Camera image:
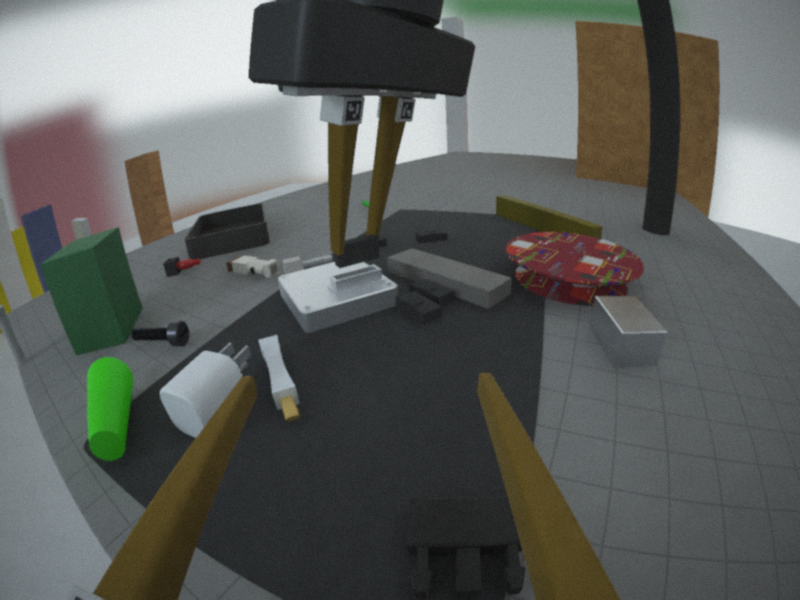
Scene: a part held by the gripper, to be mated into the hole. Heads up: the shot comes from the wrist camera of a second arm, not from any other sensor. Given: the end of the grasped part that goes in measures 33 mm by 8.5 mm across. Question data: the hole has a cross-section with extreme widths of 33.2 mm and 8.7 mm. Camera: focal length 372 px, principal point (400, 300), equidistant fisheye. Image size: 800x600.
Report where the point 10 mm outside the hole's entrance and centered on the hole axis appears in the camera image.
(354, 259)

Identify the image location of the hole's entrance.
(355, 272)

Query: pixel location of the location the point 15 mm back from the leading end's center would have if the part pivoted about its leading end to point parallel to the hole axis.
(355, 242)

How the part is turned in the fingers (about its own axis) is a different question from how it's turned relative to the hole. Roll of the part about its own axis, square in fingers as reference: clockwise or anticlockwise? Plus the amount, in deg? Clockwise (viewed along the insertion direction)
Clockwise, 22 deg

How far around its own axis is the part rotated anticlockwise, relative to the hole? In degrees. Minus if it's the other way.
+1

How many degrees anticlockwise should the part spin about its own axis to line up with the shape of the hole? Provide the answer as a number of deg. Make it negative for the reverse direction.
-1

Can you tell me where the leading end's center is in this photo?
(357, 261)

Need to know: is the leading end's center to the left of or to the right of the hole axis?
Right

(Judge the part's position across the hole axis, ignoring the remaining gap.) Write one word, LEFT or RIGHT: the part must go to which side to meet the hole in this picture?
LEFT

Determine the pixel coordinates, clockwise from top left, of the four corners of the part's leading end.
(335, 265), (374, 255), (379, 258), (339, 268)

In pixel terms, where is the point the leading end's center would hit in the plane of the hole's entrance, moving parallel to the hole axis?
(358, 269)

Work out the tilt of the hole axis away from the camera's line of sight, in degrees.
68 deg

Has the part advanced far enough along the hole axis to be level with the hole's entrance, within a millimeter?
No

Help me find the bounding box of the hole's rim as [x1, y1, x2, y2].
[332, 265, 378, 280]

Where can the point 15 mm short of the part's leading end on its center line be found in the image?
(355, 242)

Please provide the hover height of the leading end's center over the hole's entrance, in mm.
6.2 mm

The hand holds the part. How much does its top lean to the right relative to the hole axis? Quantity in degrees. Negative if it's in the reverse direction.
0

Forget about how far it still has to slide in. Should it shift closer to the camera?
Yes

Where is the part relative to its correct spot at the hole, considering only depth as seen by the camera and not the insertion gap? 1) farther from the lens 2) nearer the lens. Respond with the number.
1
